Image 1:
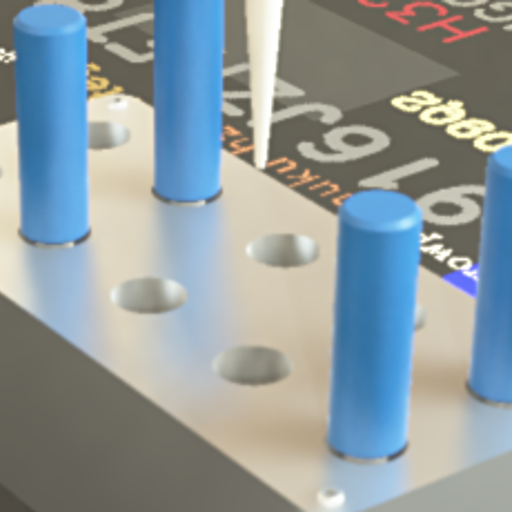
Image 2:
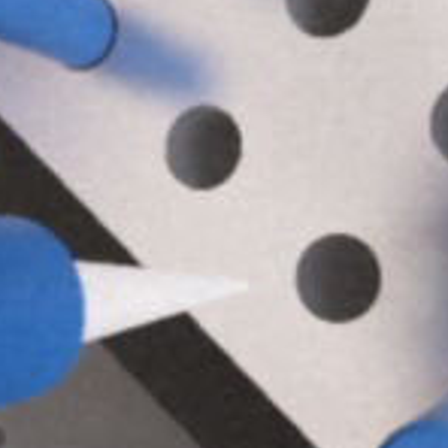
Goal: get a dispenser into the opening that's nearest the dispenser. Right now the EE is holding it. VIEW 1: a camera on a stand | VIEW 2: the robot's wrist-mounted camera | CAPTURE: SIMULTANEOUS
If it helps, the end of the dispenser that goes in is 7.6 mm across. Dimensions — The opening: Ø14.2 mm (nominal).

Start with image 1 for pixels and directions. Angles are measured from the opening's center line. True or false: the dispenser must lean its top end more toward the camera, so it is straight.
False
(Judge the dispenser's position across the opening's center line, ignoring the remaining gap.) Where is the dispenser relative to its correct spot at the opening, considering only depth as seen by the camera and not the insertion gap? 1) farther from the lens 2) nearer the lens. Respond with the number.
2
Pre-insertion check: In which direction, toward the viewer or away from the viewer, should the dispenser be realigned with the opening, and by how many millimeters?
Away from the viewer, 0.8 mm
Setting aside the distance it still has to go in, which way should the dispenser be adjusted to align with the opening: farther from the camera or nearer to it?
Farther
